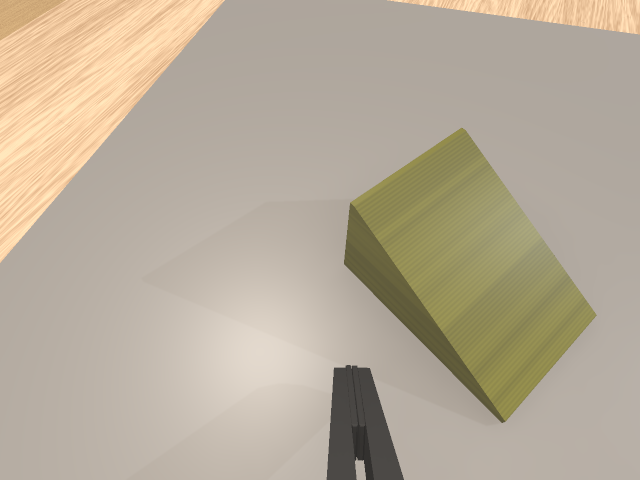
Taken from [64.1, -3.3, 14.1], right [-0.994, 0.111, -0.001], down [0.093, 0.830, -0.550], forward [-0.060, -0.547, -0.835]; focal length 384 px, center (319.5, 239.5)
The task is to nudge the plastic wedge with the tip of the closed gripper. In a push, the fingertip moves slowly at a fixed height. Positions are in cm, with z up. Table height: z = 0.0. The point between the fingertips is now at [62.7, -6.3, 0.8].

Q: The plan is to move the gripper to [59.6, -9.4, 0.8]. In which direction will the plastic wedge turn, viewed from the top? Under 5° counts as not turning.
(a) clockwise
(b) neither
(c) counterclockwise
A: b
